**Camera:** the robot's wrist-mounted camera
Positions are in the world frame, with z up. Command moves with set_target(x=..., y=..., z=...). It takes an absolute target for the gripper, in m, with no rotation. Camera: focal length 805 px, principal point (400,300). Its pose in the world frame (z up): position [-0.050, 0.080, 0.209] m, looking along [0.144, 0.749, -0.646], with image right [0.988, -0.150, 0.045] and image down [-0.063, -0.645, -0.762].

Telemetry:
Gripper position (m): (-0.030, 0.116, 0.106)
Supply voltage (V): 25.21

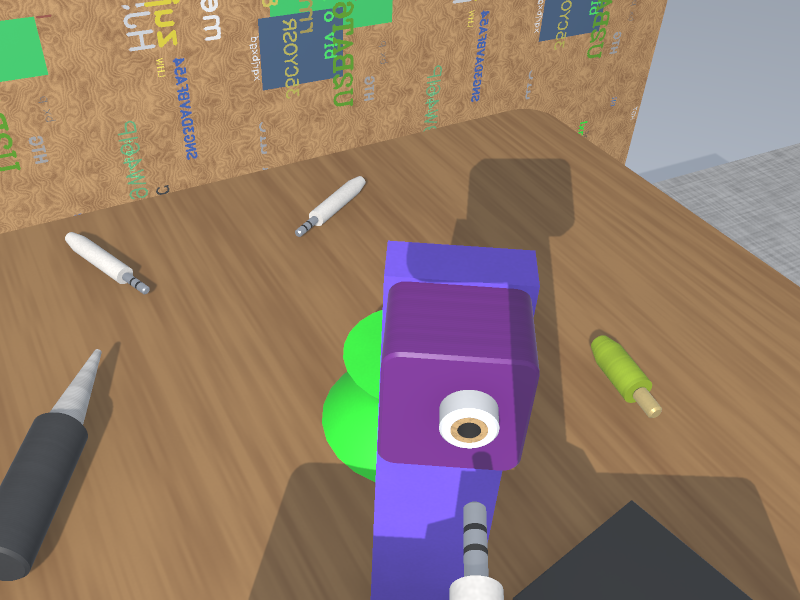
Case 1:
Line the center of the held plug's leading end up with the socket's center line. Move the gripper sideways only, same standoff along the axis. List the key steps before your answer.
Now at (-0.030, 0.116, 0.106)
Move by (0.000, 0.000, -0.002)
x: -0.030 + 0.000 = -0.030
y: 0.116 + 0.000 = 0.116
z: 0.106 - 0.002 = 0.104
So: set_target(x=-0.030, y=0.116, z=0.104)

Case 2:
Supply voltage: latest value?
25.21 V

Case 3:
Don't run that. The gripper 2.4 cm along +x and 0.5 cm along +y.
set_target(x=-0.006, y=0.121, z=0.106)
